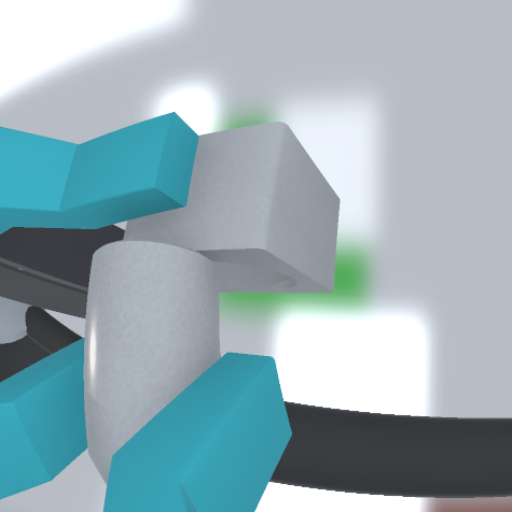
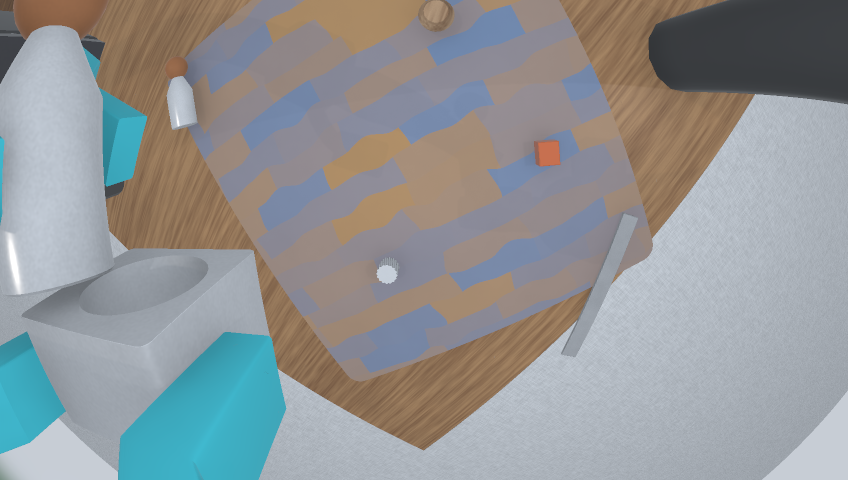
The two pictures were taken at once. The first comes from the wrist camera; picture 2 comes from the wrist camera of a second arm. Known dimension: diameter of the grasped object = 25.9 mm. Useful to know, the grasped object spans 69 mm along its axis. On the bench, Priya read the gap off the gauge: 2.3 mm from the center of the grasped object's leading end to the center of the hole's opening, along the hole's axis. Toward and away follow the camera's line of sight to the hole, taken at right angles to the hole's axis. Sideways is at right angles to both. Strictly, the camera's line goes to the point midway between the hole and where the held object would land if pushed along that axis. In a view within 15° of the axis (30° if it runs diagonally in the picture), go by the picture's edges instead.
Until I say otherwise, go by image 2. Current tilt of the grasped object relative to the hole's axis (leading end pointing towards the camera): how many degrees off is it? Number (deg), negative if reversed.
+8
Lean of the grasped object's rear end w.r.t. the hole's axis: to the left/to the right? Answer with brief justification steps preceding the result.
Leading end at (58, 279)
50 mm back along its center line: (55, 27)
If it were straight, that would be at (36, 15)
The difference has a component of 18.6 px to the right
At about 4.48 px/mm, that's 18.6 / 4.48 = 4.2 mm
Its rear end leans asin(4.2 / 50) = 5° that way, so its leading end points to the left
=> Right
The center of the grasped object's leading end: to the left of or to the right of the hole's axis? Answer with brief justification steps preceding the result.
Leading end at (58, 279), hole at (142, 280)
Gap along the axis ≈ 2.3 mm
Pushed straight in, it lands at (62, 290)
Its miss has a component of 80.0 px to the left
Scale that way ≈ 4.74 px/mm
Offset = 80.0 / 4.74 = 16.9 mm
=> Left
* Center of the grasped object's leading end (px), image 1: (156, 267)
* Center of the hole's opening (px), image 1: (238, 277)
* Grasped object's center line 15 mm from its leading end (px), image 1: (152, 348)
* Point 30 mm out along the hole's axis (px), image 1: (232, 418)
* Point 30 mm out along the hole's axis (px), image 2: (116, 111)
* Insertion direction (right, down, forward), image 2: [0.00, 0.95, 0.31]
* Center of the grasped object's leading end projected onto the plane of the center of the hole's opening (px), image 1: (158, 255)
